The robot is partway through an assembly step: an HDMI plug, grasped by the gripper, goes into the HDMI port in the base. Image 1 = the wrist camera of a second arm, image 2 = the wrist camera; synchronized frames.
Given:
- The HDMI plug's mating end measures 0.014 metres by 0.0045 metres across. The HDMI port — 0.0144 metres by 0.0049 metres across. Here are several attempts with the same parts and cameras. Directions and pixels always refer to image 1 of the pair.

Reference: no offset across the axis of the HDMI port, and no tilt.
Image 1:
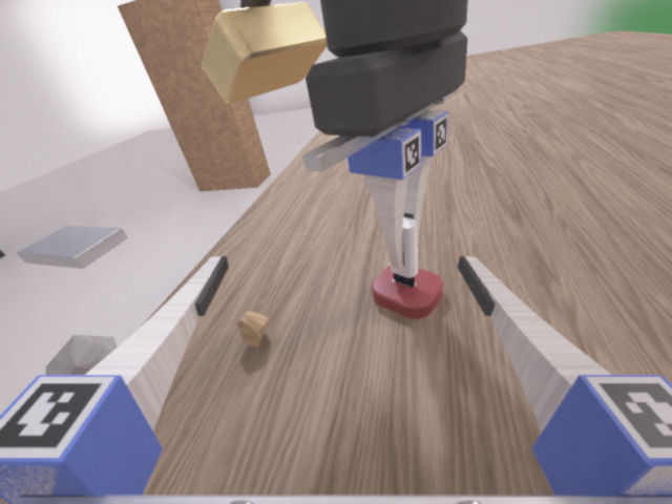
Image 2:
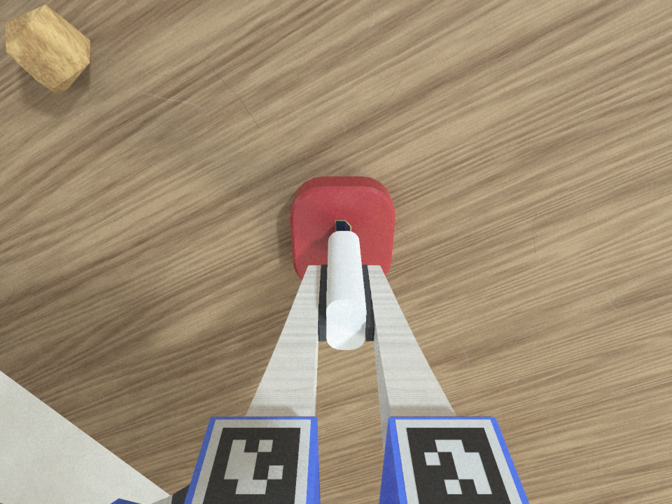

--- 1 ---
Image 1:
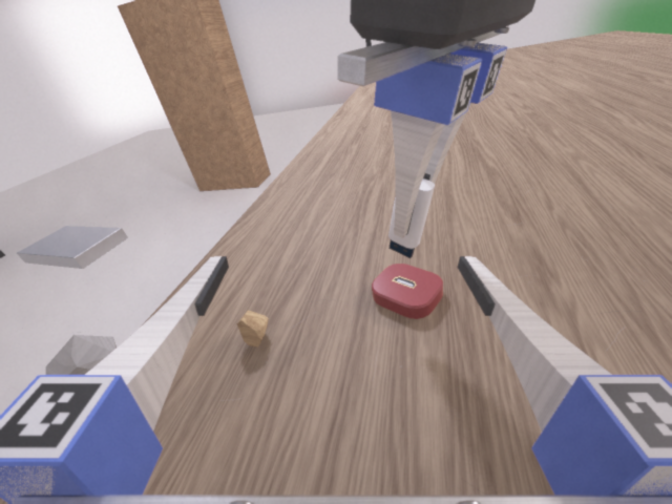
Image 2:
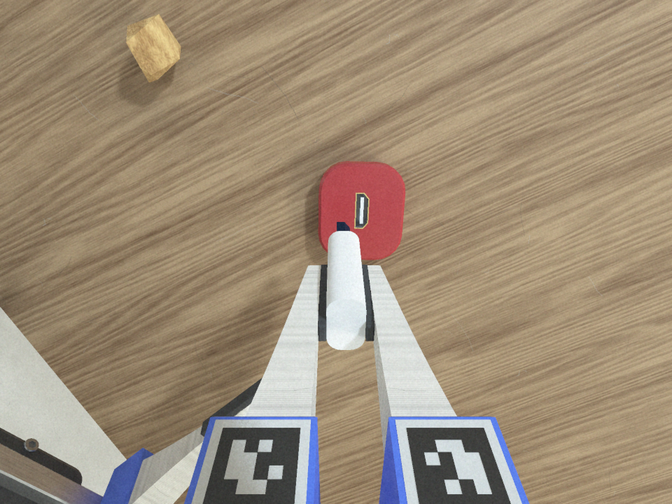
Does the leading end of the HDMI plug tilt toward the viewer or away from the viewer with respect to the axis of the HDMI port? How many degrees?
6.3 degrees away
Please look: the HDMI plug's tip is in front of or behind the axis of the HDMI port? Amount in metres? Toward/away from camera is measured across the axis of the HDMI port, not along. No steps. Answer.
0.0089 m in front
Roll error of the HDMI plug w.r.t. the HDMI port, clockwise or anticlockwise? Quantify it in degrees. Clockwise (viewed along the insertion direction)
1.3 degrees anticlockwise
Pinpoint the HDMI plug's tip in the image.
(401, 251)

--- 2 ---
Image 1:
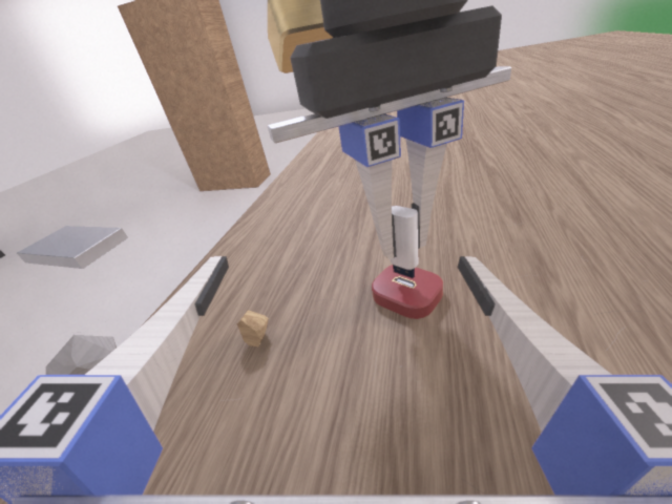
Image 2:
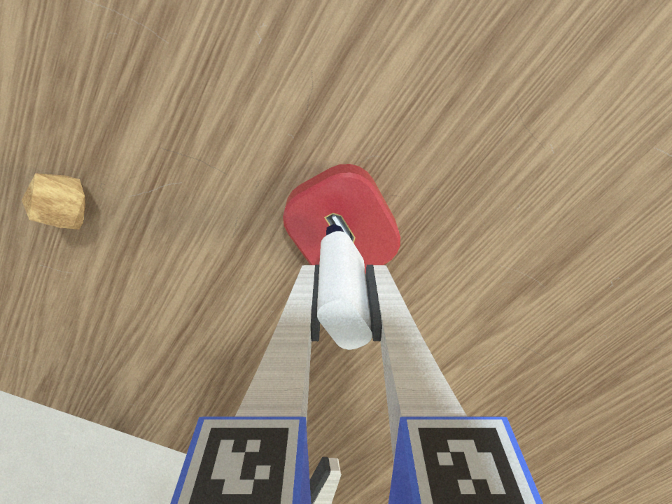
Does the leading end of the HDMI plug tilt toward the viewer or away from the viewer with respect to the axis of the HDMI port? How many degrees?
0.1 degrees toward
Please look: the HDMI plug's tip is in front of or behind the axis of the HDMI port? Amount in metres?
0.0001 m in front
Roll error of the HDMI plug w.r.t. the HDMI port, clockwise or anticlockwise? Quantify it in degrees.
0.0 degrees
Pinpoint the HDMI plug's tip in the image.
(404, 273)

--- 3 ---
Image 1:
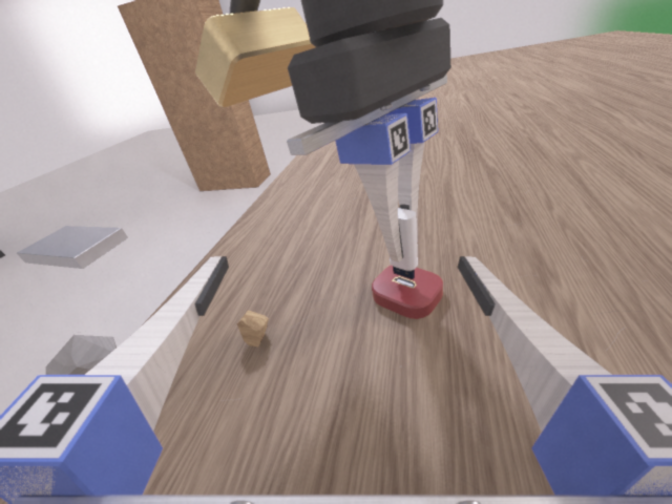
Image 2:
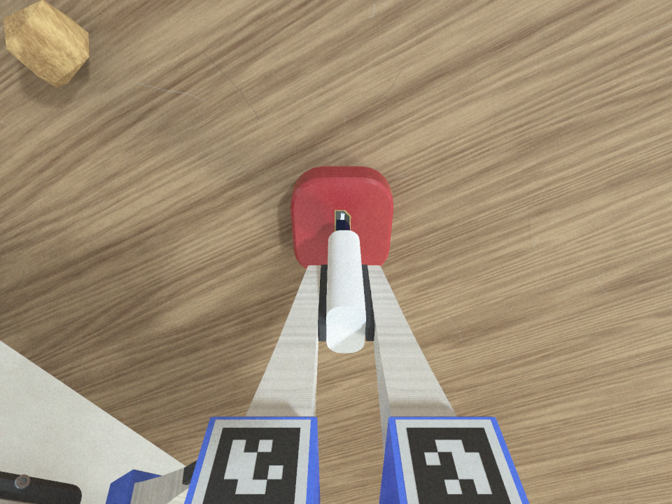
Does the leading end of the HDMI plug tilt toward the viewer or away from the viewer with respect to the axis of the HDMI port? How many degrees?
0.3 degrees toward
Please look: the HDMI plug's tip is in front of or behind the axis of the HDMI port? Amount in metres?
0.0001 m behind
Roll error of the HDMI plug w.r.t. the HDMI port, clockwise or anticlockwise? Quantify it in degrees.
0.0 degrees
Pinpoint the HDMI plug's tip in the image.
(404, 275)

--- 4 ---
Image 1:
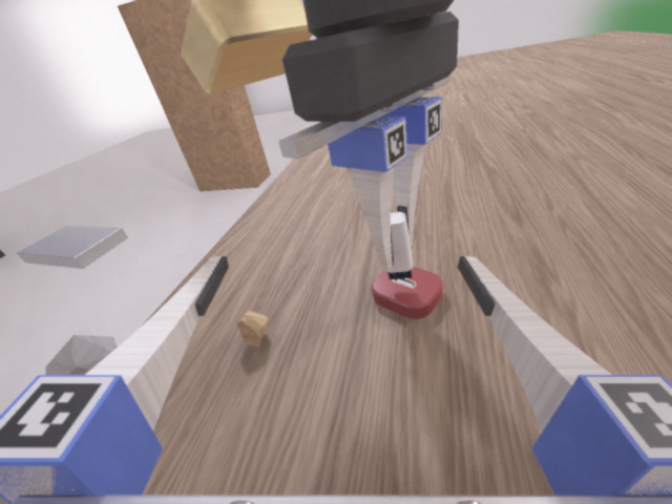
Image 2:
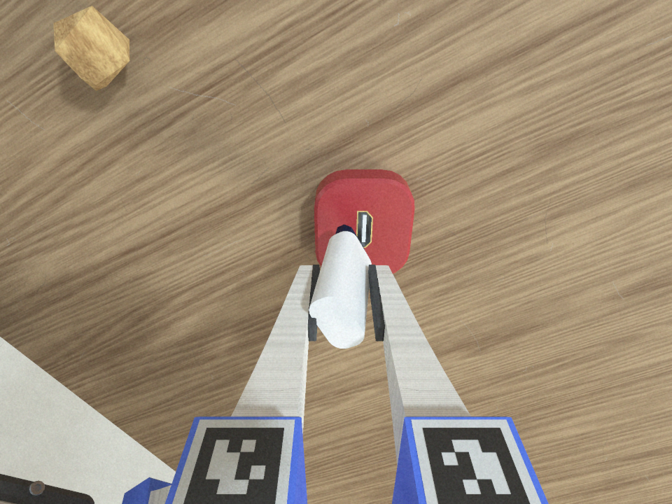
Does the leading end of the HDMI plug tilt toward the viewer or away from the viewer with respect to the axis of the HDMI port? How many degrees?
5.4 degrees away
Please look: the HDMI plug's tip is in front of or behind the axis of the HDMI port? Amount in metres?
0.0039 m in front
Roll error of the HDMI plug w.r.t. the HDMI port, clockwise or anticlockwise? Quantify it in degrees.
29.9 degrees anticlockwise
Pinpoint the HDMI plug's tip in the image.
(400, 276)
